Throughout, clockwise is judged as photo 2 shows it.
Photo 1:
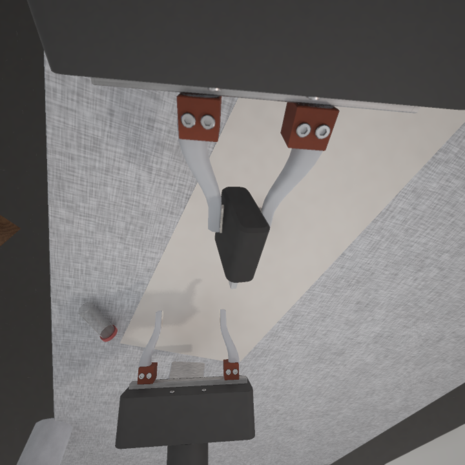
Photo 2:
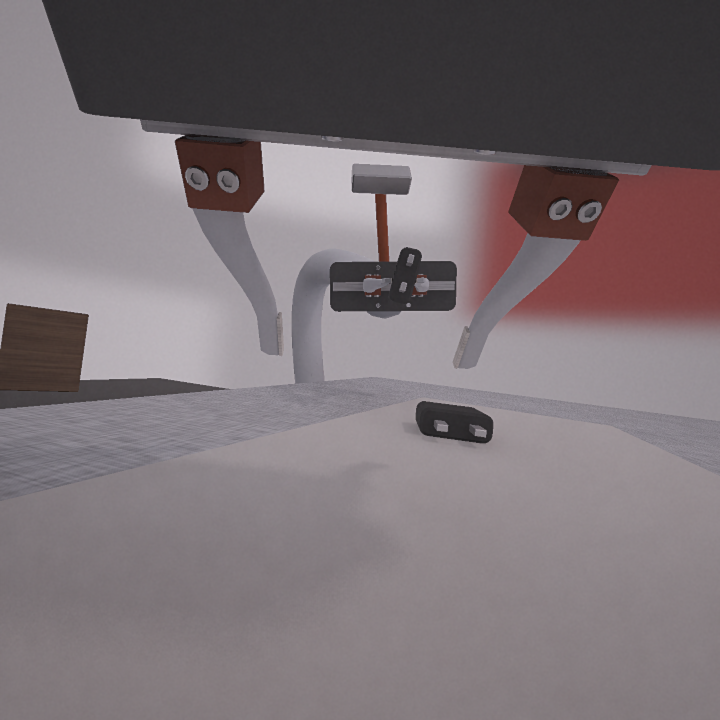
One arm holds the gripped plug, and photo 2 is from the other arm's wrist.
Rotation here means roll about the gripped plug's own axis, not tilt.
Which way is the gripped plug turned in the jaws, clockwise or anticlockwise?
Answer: clockwise
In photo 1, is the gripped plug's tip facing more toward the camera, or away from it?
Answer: away
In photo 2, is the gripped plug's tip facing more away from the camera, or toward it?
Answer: toward
